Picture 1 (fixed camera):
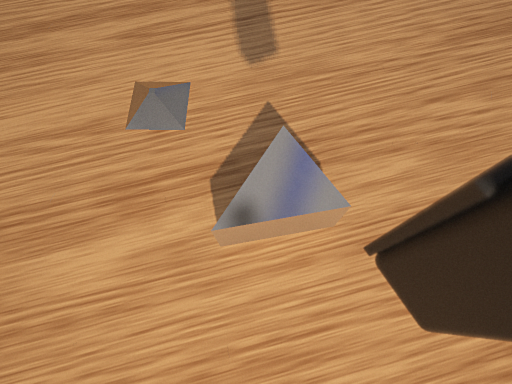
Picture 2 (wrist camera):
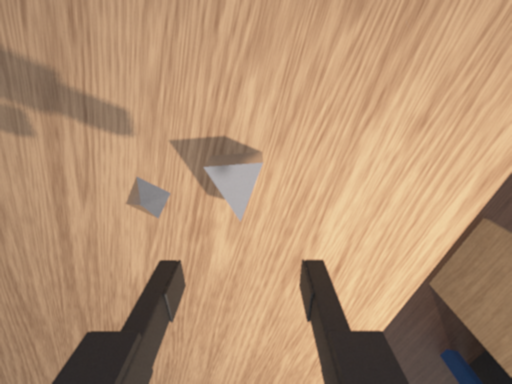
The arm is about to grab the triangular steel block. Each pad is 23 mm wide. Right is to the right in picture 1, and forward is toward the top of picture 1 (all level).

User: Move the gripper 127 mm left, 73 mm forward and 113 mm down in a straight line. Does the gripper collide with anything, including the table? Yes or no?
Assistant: No
